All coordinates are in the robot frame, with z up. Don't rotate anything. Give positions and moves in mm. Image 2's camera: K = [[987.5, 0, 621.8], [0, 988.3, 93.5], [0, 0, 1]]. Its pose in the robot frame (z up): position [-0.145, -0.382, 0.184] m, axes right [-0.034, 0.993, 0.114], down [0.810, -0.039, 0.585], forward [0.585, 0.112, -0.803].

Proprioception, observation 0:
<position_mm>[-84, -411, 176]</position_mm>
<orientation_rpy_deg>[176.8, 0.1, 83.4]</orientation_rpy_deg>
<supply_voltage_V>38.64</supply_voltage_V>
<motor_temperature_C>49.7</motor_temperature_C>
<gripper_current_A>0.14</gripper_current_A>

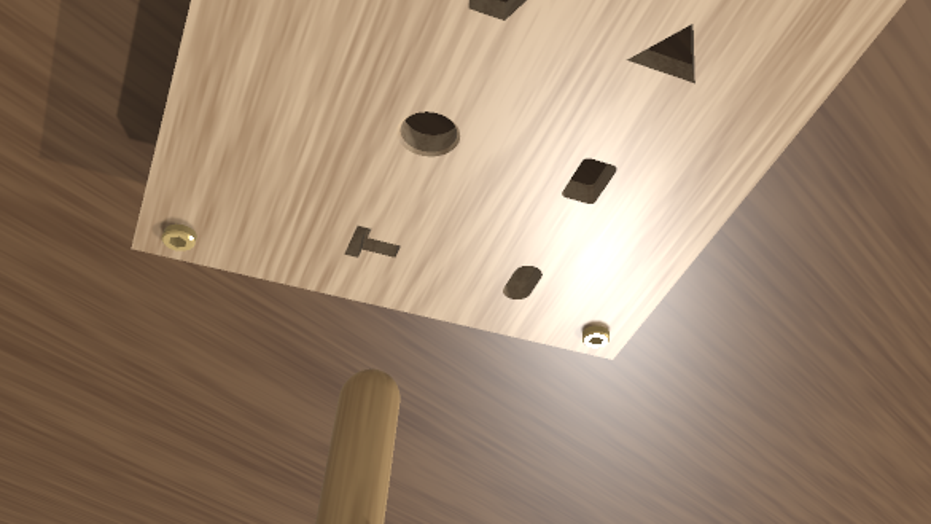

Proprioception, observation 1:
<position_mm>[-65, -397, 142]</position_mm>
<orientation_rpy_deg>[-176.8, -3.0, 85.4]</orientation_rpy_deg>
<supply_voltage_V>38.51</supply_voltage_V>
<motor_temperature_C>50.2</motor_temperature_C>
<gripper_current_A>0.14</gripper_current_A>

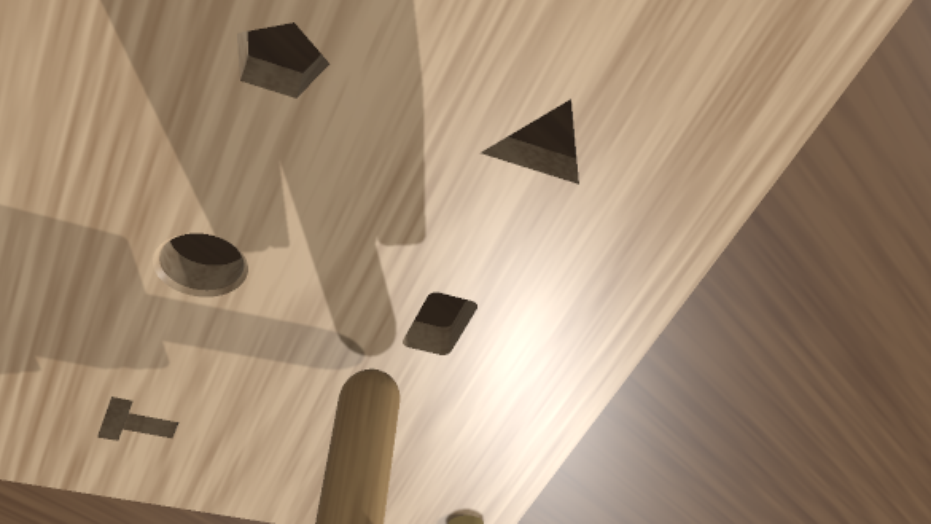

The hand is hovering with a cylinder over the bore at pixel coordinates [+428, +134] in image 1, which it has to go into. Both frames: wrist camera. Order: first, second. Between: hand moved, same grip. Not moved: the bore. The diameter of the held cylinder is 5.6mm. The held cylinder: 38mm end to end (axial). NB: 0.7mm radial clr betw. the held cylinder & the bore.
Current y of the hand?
-397 mm
